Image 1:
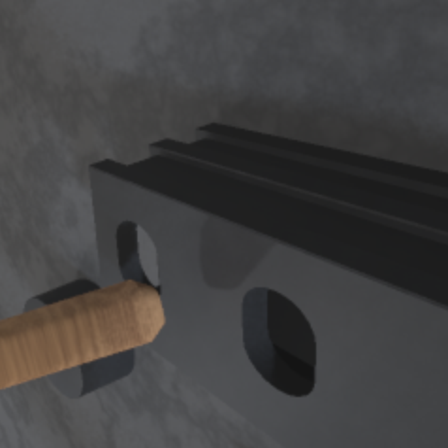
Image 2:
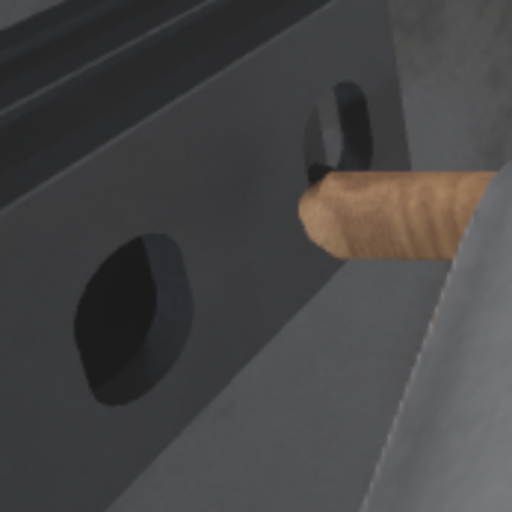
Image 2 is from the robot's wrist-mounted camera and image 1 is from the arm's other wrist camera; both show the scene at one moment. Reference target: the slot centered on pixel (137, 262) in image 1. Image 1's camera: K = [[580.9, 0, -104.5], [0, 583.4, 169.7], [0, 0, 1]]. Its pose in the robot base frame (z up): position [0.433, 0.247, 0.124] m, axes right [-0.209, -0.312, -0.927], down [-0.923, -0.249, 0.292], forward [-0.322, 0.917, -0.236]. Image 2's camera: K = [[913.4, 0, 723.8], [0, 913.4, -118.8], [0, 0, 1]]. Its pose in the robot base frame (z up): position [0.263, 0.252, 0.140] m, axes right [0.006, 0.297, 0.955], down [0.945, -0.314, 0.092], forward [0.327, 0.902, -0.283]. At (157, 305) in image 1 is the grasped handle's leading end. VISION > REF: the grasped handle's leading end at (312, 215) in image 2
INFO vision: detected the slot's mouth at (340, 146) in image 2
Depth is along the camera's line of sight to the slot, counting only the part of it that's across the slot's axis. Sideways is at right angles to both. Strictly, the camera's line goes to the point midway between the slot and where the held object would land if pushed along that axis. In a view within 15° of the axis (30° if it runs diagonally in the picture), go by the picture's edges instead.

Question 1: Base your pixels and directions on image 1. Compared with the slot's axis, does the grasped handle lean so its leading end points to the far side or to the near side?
near side

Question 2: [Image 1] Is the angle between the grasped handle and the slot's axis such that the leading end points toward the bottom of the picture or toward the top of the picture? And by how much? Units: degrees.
5 degrees down

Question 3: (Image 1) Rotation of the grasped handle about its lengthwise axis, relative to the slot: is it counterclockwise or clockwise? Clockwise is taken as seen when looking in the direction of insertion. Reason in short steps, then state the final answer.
Across its leading end, its midline runs from (152, 287) to (161, 322)
Matched to the slot, that would run from (154, 288) to (159, 321)
So it's rolled about 11° counterclockwise
So: counterclockwise

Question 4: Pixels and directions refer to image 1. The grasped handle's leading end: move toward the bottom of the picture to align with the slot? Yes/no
no

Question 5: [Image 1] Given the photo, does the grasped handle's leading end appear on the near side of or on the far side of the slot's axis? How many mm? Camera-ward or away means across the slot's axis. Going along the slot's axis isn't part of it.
11.9 mm to the near side

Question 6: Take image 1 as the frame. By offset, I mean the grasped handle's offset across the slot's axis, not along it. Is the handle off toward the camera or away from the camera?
toward the camera

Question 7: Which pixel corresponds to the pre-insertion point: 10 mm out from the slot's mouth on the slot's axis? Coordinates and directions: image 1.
(103, 276)

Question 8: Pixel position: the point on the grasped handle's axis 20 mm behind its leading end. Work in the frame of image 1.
(70, 332)

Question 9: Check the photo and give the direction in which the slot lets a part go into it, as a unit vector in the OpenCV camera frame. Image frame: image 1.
[0.93, -0.29, 0.24]

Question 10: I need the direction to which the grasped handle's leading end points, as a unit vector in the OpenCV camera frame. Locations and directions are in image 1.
[0.96, -0.29, 0.02]

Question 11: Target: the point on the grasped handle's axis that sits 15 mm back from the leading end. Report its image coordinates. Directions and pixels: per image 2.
(410, 215)

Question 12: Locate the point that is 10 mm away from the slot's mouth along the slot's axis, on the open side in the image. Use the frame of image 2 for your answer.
(391, 157)

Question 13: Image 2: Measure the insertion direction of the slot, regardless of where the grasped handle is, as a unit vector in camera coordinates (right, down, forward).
[-0.95, -0.09, 0.28]

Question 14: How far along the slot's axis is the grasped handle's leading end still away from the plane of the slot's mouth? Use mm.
8.0 mm

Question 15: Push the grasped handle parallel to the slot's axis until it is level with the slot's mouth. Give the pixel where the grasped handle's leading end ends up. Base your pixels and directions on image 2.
(267, 204)

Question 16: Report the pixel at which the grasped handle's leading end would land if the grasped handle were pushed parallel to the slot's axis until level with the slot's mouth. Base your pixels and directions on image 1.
(186, 292)

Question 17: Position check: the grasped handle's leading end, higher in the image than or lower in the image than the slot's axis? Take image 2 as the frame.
lower

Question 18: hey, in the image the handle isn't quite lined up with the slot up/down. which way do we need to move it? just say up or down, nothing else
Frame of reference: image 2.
up
